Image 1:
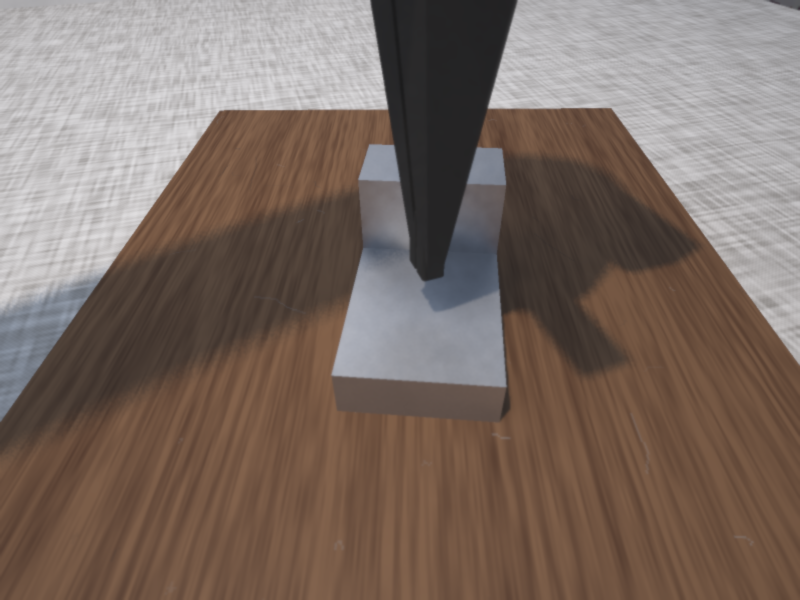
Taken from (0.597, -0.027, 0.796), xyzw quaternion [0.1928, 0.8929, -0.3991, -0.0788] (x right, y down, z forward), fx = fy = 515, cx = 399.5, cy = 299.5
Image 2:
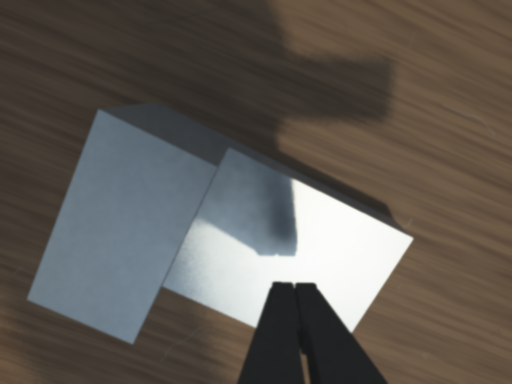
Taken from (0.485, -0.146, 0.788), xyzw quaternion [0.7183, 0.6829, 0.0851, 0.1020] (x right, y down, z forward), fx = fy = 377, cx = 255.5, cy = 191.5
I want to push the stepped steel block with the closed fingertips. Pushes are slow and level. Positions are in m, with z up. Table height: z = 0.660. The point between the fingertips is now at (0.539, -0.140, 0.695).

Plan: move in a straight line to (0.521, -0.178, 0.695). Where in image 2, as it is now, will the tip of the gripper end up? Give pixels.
(149, 237)

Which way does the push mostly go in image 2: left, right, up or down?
left

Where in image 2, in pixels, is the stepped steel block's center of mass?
(214, 229)

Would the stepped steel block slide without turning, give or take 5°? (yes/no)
yes

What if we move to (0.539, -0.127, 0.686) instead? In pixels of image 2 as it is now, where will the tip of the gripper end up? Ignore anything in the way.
(335, 274)
